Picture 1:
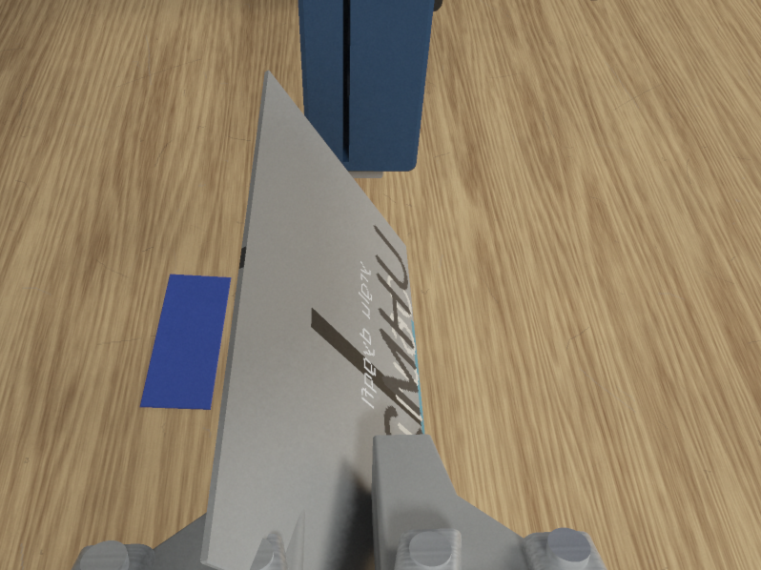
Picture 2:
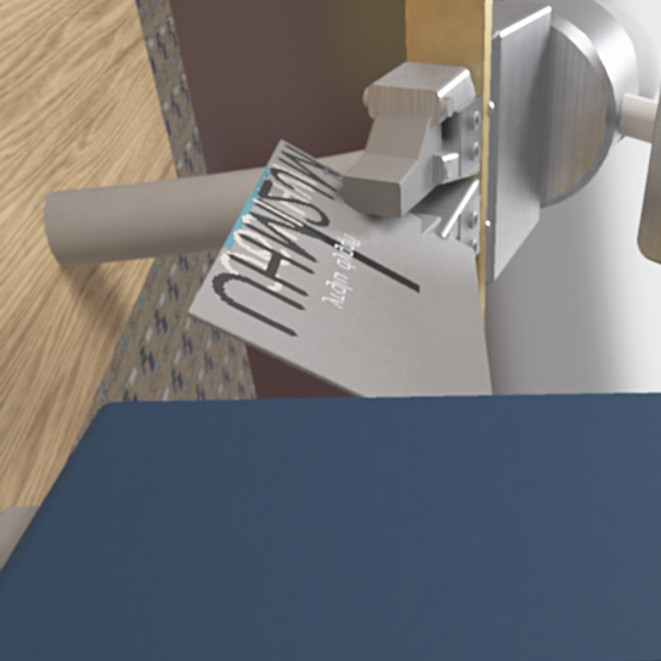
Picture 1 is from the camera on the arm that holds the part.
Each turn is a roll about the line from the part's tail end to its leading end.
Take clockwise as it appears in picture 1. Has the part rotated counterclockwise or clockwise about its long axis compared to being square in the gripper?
counterclockwise

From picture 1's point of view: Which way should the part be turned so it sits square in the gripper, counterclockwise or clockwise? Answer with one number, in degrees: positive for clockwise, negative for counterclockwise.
+32
